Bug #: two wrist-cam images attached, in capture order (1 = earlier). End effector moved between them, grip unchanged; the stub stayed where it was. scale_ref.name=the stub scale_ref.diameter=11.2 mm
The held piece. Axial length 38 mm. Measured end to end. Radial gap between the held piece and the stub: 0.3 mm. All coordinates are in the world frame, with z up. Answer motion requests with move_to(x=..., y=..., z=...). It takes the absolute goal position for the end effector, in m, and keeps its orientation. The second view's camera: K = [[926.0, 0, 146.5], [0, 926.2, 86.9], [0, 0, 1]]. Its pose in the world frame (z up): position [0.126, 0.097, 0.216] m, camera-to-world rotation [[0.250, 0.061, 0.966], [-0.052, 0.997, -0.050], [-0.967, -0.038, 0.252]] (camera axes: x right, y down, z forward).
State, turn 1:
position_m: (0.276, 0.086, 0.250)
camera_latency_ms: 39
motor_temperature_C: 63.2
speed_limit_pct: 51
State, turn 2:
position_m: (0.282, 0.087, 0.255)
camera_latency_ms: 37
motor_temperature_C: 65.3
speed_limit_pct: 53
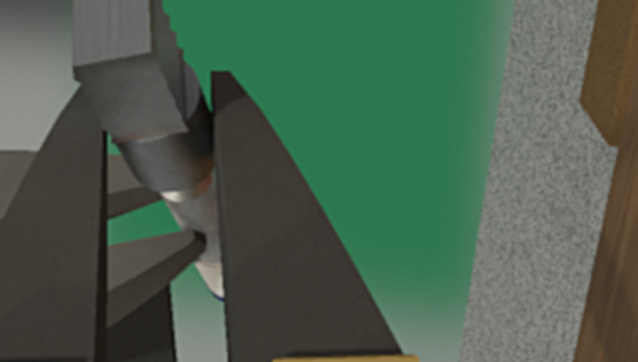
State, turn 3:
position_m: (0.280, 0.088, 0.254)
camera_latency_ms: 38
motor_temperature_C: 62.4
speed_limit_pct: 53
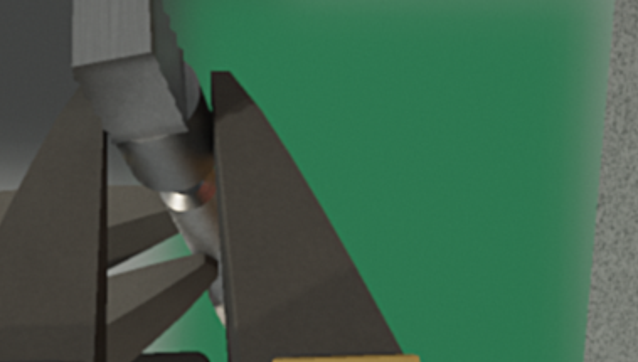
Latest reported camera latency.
38 ms
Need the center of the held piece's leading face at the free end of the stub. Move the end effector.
move_to(x=0.288, y=0.093, z=0.254)
